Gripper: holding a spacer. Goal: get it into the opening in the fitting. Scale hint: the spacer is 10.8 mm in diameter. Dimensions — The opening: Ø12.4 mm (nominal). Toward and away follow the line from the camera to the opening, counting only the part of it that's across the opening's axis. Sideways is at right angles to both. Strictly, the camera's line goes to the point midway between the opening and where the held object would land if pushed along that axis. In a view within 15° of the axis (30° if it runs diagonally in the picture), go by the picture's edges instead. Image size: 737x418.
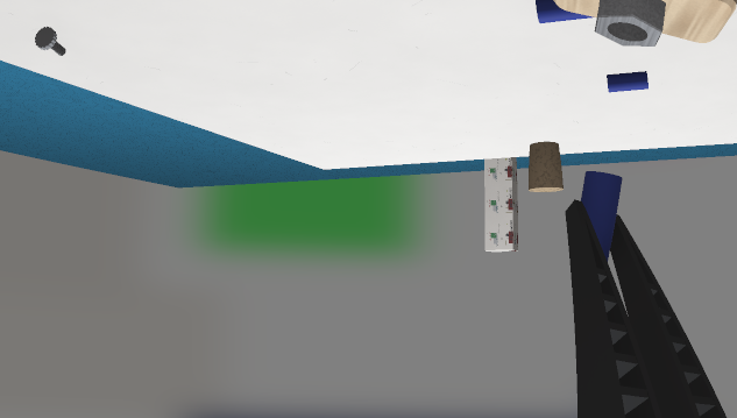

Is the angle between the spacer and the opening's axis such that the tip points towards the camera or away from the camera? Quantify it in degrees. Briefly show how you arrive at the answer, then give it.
If it were straight, the spacer would be seen about 80° from end-on
It's seen about 83° from end-on
Its back end leans 83 - 80 = 3° away from the camera, so its tip points towards the camera
Final answer: towards, 3 deg
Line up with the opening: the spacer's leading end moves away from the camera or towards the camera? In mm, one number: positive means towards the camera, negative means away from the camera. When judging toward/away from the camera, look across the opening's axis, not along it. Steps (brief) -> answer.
Tip at (604, 175), opening at (627, 32)
Gap along the axis ≈ 42.5 mm
Pushed straight in, it lands at (630, 37)
Its miss has a component of 4.5 px away from the camera
Scale that way ≈ 1.4 px/mm
Offset = 4.5 / 1.4 = 3.2 mm
Final answer: +3.2
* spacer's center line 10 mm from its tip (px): (598, 210)
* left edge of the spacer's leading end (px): (585, 171)
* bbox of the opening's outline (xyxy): [607, 22, 647, 41]
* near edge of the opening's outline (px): (628, 23)
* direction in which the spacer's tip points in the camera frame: [0.20, -0.98, 0.05]
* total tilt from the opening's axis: 5 deg
